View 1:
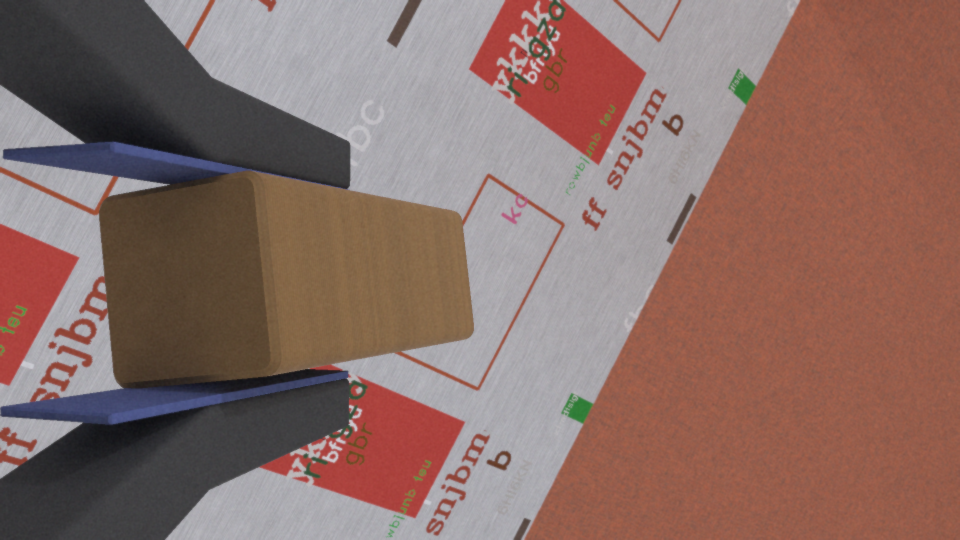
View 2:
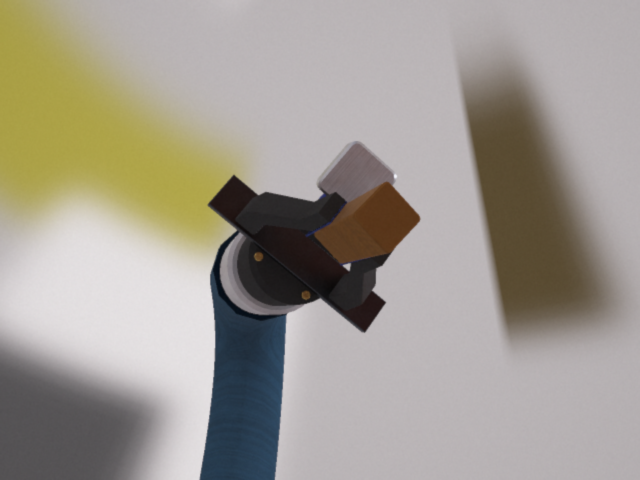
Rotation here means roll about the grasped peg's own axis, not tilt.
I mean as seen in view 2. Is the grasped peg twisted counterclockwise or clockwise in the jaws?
clockwise
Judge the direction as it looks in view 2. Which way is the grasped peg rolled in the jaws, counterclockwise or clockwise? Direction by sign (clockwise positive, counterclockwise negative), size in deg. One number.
7
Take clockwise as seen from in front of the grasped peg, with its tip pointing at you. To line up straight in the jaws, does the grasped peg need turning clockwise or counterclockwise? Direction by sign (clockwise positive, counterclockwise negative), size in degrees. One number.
-7
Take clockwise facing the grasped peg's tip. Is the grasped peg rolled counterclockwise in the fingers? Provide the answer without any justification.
no
